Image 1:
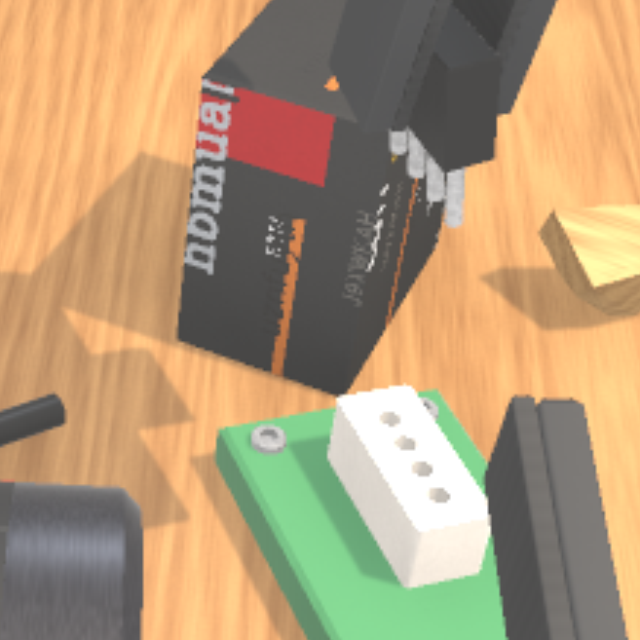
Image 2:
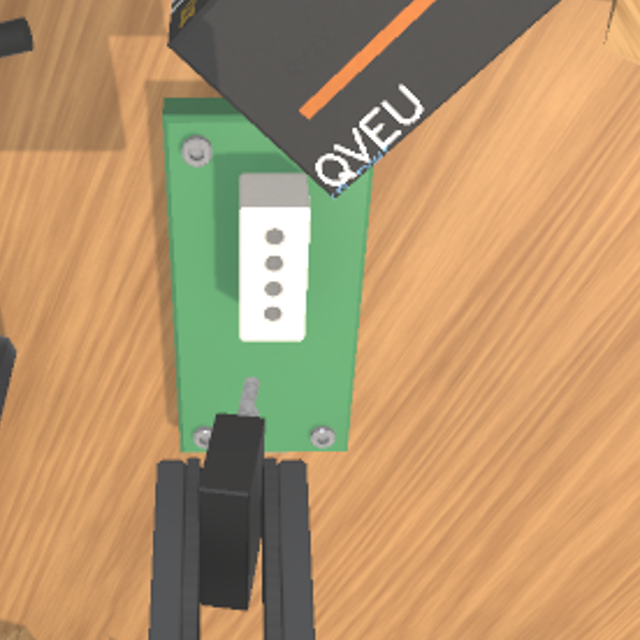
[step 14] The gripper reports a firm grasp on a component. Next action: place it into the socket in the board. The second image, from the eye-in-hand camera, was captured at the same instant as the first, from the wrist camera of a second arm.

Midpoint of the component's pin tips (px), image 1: [425, 184]
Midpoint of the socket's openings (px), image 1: [413, 454]
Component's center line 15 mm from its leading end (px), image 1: [429, 78]
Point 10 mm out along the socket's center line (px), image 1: [426, 398]
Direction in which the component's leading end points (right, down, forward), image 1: [0.10, 0.71, 0.69]
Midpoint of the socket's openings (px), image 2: [273, 277]
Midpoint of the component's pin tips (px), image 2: [251, 425]
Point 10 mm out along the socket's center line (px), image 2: [275, 312]
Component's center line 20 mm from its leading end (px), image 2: [228, 532]
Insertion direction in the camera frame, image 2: [0.00, -0.68, 0.73]
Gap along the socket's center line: 42 mm
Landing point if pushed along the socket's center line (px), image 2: [248, 258]
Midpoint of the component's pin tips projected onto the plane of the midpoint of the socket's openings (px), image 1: [373, 441]

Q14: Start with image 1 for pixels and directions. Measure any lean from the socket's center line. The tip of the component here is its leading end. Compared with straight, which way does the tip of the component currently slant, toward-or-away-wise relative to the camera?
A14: Away from the camera

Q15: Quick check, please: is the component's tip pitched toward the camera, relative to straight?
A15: No

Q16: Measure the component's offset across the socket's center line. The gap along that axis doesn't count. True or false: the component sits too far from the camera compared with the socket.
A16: True

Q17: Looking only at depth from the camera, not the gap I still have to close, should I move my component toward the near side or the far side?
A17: Toward the near side.

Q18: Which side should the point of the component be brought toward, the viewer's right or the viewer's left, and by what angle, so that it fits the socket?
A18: The viewer's left, 7°

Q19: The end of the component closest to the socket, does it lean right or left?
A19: It leans right.
